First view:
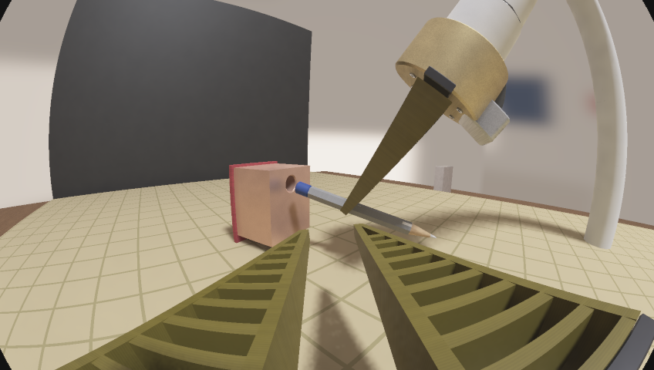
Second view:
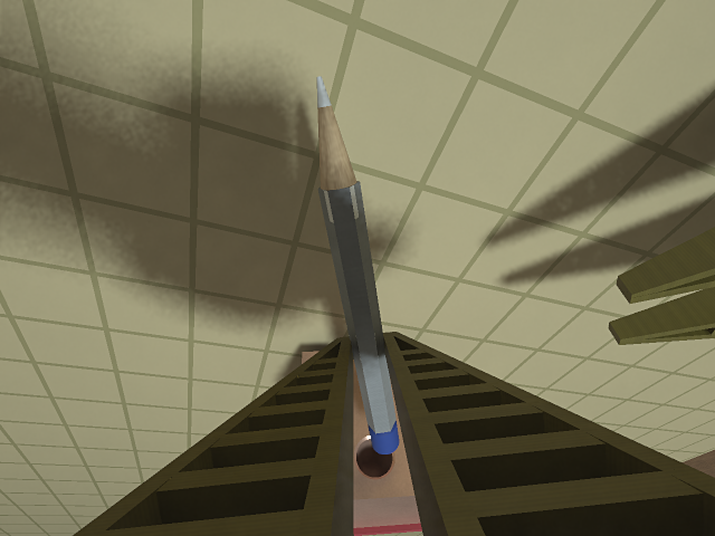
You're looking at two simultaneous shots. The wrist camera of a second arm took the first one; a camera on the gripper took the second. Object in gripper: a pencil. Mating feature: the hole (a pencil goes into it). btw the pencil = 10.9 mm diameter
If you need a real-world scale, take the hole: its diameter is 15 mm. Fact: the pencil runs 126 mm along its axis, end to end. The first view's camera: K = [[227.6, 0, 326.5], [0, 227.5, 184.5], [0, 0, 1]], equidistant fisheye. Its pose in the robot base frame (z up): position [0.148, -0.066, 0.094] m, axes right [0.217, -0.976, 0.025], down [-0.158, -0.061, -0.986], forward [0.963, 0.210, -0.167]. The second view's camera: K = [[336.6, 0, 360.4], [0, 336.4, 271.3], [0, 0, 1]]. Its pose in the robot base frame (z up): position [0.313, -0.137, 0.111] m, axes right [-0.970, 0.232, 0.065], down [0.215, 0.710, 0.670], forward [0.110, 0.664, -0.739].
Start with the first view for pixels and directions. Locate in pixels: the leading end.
(297, 186)

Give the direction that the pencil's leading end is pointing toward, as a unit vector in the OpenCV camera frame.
[-0.91, -0.33, 0.25]

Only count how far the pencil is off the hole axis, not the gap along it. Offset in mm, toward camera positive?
4 mm

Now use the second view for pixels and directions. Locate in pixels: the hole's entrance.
(374, 456)

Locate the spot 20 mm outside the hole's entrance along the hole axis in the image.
(377, 435)

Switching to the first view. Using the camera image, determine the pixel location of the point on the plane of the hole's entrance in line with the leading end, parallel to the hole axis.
(288, 185)

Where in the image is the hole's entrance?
(291, 183)

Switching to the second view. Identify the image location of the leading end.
(385, 443)

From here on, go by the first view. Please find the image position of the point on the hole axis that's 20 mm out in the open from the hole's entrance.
(309, 186)

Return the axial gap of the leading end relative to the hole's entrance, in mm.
10 mm

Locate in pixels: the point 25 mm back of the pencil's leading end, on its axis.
(323, 196)

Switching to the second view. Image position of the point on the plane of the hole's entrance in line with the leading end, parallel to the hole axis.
(383, 452)

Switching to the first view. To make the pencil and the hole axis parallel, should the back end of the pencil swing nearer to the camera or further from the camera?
nearer

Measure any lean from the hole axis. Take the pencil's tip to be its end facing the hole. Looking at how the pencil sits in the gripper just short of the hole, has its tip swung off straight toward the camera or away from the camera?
Its tip has swung 13° toward the camera.

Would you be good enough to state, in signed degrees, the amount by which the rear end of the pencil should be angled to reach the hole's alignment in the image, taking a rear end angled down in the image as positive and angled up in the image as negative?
-13°

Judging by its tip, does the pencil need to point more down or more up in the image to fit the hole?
down

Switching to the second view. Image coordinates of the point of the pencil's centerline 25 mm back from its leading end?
(377, 398)

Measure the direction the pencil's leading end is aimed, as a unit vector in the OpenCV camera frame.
[0.15, 0.88, 0.46]
